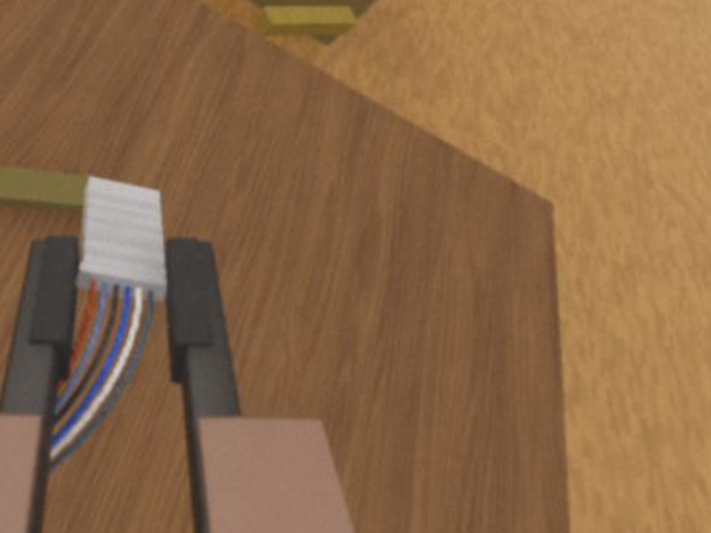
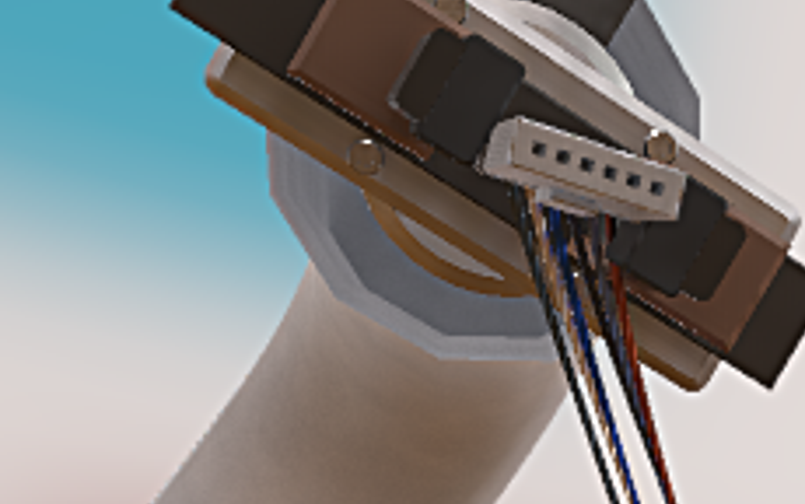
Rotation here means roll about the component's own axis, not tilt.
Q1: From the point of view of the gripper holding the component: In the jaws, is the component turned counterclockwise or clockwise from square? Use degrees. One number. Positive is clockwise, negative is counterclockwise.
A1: 15
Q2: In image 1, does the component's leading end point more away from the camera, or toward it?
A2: away
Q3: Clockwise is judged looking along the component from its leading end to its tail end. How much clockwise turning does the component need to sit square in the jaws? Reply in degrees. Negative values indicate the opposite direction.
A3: 15
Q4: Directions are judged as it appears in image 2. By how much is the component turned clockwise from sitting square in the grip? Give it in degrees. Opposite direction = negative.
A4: -15
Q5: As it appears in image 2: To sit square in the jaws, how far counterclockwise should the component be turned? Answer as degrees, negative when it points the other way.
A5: -15
